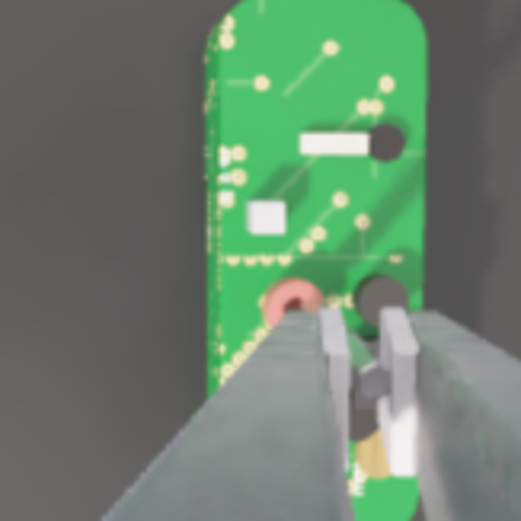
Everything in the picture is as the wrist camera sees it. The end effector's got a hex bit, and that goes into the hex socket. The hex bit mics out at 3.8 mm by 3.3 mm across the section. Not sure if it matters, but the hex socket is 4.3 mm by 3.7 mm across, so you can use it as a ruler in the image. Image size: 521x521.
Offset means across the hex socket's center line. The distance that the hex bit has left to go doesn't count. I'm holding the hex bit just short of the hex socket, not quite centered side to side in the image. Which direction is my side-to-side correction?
Leftward.
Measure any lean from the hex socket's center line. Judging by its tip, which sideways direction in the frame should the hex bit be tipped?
Left
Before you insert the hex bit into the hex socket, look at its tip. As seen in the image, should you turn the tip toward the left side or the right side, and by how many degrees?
The left side, 3.2 degrees
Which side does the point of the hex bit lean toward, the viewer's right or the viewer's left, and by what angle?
The viewer's right, 3.2°
